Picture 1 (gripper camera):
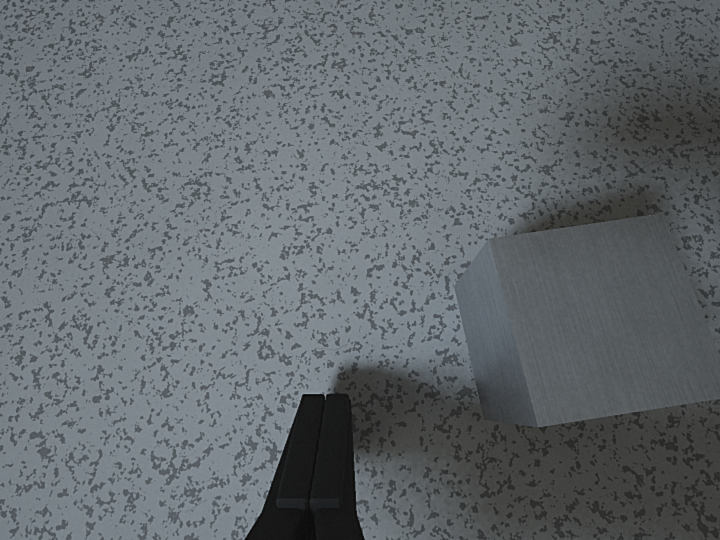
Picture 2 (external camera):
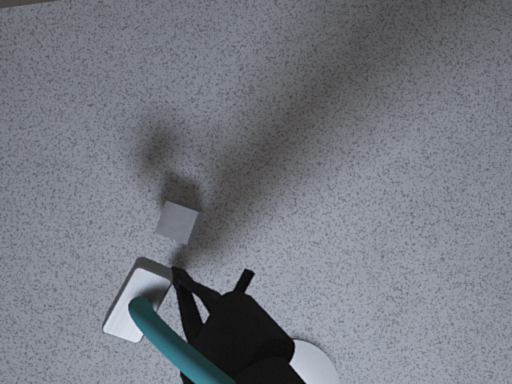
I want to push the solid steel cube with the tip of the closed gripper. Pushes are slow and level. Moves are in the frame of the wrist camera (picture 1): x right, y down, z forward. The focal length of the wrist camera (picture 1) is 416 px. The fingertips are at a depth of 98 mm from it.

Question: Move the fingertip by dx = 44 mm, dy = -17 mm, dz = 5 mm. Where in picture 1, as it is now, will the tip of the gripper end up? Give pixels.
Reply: (508, 348)

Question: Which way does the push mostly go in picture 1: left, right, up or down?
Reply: right

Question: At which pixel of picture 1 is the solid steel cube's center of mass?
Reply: (562, 328)

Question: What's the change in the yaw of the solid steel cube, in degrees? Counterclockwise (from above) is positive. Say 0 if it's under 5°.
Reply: 0
